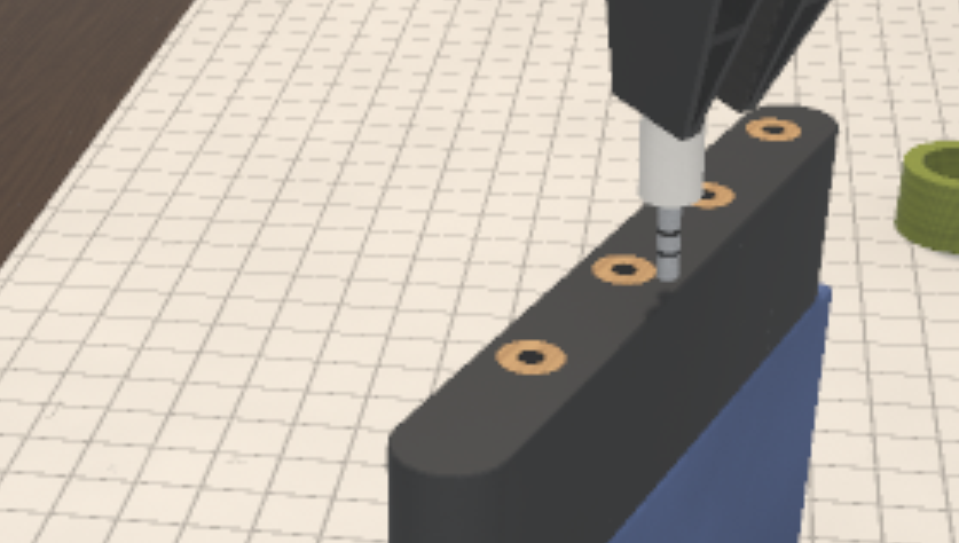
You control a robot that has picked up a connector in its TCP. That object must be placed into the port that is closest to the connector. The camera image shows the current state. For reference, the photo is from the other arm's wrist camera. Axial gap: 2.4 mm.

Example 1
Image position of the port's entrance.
(624, 269)
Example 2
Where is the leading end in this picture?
(667, 278)
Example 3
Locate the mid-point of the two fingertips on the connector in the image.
(685, 100)
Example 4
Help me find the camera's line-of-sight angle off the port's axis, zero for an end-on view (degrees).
63 degrees
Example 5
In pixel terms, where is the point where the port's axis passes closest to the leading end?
(625, 256)
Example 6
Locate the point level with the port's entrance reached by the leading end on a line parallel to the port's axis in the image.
(666, 291)
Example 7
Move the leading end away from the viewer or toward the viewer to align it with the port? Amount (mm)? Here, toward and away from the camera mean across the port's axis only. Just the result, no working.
away, 6.6 mm
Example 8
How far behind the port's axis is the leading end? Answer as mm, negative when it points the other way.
-6.6
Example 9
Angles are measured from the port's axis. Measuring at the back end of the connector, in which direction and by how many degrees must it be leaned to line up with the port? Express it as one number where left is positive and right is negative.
-2°
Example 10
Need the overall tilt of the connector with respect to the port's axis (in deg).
2 degrees
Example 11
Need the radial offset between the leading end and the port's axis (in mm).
9.4 mm
